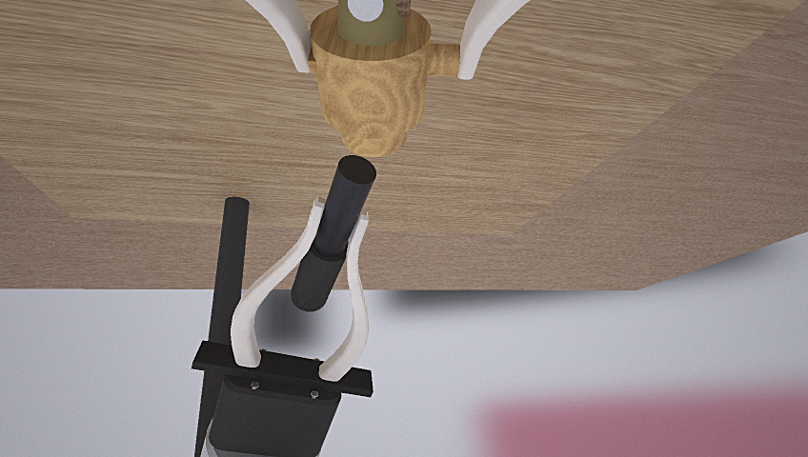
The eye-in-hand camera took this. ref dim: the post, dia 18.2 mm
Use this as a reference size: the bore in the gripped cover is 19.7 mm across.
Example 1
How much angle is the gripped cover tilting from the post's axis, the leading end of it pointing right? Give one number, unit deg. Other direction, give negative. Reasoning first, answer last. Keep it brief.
Leading end at [374, 135]
50 mm back along its center line: [370, 4]
If it were straight, that would be at [422, 13]
The difference has a component of 51.8 px left
At about 3.33 px/mm, that's 51.8 / 3.33 = 15.6 mm
Its back end leans asin(15.6 / 50) = 18° that way, so its leading end points right
So: +18

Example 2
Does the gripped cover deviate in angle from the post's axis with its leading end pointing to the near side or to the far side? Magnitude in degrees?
far side, 5 deg

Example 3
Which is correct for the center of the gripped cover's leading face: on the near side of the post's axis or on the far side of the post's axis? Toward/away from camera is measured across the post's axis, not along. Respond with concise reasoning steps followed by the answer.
Leading end at [374, 135], post at [357, 169]
Gap along the axis ≈ 27.2 mm
Pushed straight on, it lands at [356, 181]
Its miss has a component of 11.6 px to the near side
Scale that way ≈ 1.5 px/mm
Offset = 11.6 / 1.5 = 7.7 mm
So: near side

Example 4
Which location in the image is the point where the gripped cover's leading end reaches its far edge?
[381, 115]

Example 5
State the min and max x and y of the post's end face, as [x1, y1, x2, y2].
[338, 155, 376, 184]

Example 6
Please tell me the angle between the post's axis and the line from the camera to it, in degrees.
48 deg
